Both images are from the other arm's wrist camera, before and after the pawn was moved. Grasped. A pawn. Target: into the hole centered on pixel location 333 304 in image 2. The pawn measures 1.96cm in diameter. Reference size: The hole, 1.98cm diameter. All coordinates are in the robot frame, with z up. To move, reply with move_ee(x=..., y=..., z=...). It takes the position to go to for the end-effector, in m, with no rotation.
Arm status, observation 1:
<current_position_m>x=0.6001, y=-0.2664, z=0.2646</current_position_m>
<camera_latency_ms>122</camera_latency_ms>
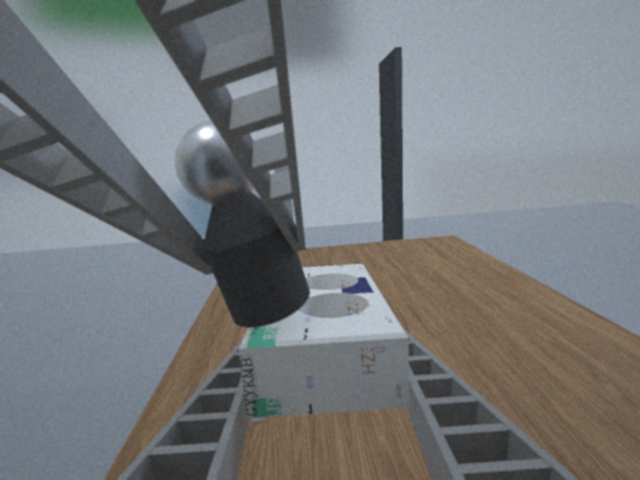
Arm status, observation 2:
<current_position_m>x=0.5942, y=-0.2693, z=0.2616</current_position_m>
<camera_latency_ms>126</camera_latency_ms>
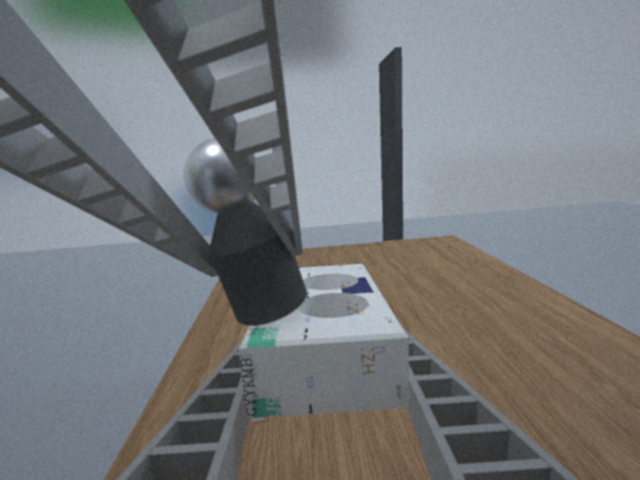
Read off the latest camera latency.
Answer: 126 ms
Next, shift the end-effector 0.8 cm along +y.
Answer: move_ee(x=0.5942, y=-0.2613, z=0.2616)
